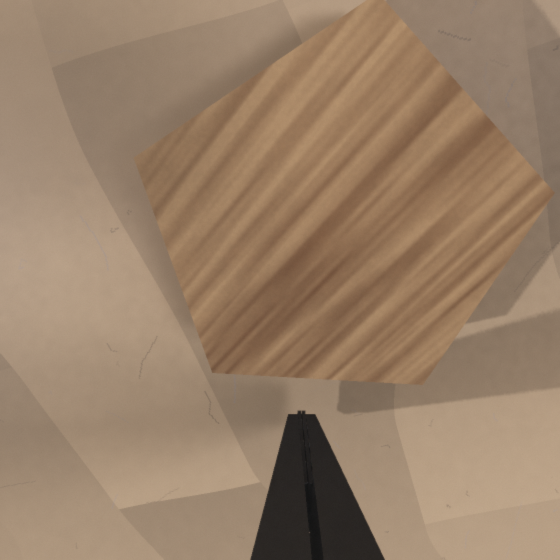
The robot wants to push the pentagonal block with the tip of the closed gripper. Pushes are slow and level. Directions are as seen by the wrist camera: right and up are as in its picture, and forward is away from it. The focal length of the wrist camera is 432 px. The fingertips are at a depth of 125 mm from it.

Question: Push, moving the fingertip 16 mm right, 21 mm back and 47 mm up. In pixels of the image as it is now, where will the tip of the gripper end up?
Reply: (369, 265)

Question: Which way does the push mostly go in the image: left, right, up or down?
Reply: up

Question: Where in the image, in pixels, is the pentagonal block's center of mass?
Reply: (333, 225)

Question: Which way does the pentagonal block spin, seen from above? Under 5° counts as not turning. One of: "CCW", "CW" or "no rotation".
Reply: CCW

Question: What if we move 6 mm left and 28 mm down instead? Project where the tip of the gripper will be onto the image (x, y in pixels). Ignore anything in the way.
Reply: (279, 528)
